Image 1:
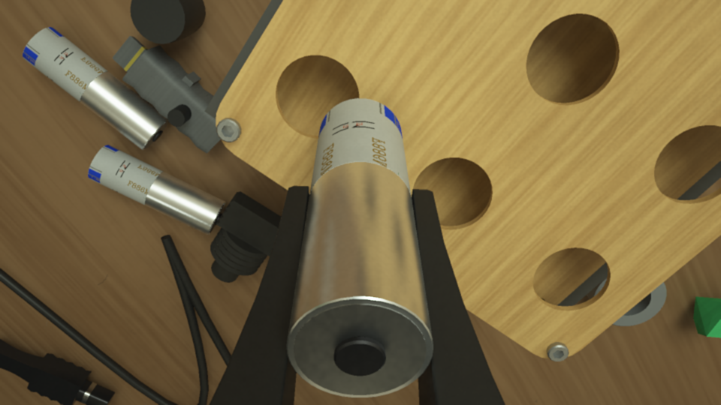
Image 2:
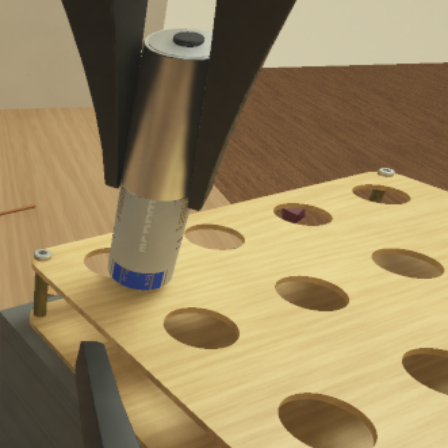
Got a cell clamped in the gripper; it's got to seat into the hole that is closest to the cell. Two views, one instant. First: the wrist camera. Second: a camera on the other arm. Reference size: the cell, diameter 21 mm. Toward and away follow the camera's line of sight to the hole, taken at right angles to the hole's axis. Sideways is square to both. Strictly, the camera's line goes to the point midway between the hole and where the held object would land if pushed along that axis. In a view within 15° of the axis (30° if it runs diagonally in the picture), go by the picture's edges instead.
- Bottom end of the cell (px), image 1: x=360, y=136
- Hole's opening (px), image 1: x=317, y=98
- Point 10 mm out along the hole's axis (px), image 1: x=311, y=108
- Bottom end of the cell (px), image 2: x=139, y=270
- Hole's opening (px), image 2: x=114, y=262
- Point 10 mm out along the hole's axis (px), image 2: x=118, y=235
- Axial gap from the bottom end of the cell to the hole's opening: 4.0 mm
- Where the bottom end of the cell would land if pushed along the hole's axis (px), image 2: x=138, y=281
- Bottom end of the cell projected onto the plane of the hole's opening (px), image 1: x=361, y=132
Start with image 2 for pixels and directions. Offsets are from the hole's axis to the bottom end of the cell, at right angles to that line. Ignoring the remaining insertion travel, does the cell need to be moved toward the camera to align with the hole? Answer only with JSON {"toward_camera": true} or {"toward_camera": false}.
{"toward_camera": false}
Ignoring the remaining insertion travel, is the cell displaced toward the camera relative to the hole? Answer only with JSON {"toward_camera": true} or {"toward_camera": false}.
{"toward_camera": true}
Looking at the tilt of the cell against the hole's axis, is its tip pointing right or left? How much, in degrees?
Left, 2°
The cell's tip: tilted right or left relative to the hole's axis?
Left
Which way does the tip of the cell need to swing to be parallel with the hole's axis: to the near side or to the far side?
Near side
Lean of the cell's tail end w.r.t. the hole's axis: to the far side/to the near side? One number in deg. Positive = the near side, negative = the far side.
9
